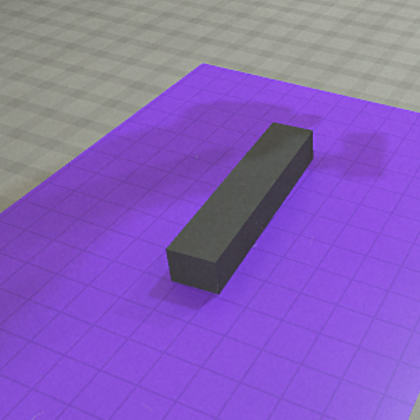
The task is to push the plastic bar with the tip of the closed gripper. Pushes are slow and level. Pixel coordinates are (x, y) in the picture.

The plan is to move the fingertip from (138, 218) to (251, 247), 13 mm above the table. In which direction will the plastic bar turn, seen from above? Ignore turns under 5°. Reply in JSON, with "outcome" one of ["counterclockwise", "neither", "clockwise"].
{"outcome": "counterclockwise"}
